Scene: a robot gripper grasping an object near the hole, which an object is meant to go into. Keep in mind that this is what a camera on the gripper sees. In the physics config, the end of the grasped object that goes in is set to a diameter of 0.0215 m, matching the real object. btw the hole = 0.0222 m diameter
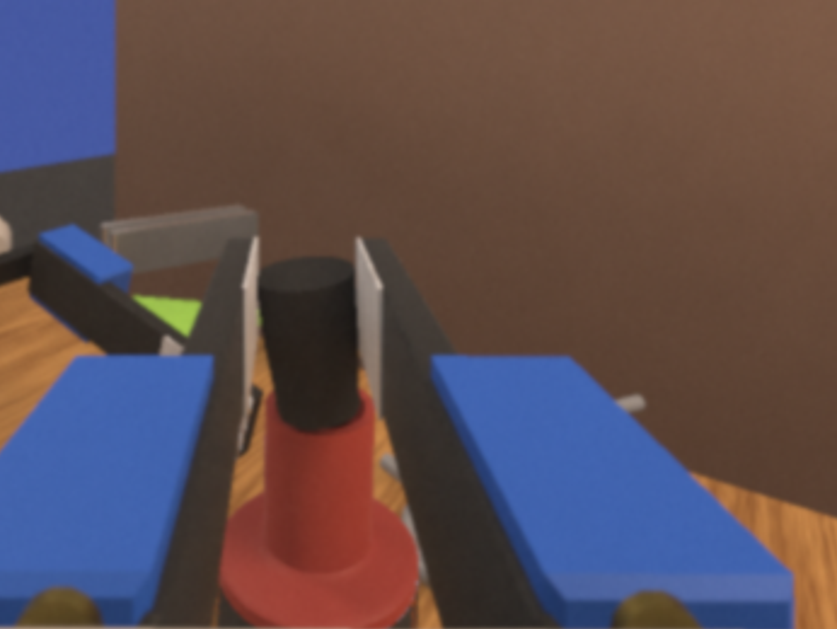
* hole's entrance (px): (319, 403)
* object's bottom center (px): (318, 406)
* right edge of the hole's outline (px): (365, 405)
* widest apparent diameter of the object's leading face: 82 px
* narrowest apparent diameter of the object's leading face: 44 px
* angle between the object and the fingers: 87°
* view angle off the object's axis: 62°
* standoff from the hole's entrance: 5.1 mm
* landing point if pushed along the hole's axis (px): (318, 428)
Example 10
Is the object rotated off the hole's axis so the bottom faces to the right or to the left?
right
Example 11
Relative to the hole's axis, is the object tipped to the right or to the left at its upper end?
left
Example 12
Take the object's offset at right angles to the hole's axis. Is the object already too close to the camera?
Yes
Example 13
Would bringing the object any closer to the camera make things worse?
Yes
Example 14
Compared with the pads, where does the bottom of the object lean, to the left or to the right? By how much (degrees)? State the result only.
6° right
